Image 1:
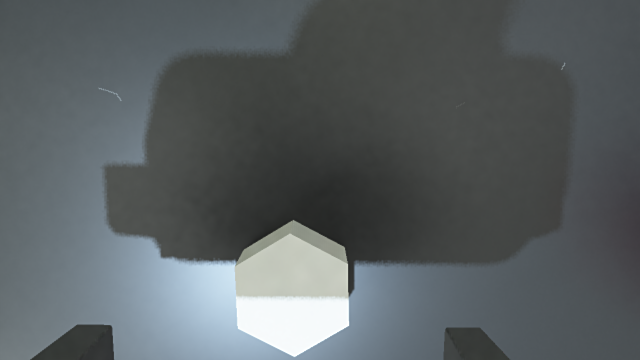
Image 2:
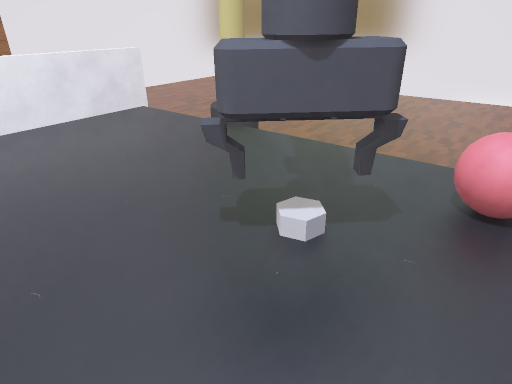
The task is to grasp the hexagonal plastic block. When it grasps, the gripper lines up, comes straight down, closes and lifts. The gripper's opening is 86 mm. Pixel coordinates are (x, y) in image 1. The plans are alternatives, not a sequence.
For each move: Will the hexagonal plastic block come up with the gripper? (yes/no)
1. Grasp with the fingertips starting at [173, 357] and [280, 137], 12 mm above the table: no
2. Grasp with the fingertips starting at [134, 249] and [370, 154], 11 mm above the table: no
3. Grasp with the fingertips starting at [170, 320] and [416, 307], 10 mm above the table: yes
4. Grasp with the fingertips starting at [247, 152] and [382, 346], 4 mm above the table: yes
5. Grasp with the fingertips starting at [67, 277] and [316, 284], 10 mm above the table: no
